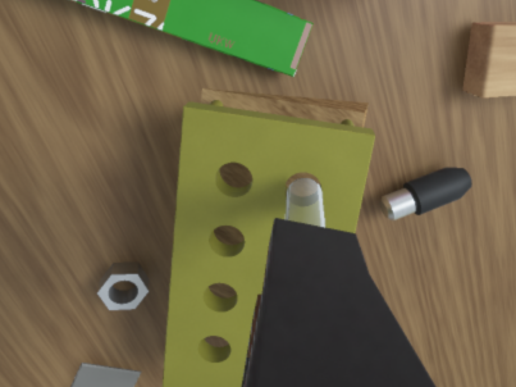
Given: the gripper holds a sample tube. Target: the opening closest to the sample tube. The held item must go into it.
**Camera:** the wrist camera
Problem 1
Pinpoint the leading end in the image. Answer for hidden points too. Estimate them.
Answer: (304, 192)
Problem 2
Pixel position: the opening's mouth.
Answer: (303, 189)
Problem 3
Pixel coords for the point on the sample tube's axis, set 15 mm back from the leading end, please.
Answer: (304, 214)
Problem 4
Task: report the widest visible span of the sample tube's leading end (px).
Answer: 31 px
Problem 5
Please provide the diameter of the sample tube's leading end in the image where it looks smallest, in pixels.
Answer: 29 px
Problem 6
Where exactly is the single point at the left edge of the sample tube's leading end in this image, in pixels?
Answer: (288, 192)
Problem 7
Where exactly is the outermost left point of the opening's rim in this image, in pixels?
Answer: (284, 189)
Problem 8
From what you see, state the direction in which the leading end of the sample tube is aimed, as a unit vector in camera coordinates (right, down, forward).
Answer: [0.00, -0.29, 0.96]
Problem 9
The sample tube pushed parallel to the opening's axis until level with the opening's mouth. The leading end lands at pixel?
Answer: (304, 189)
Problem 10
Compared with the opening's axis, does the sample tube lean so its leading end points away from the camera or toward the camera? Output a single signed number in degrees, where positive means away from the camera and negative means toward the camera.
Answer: 0.0
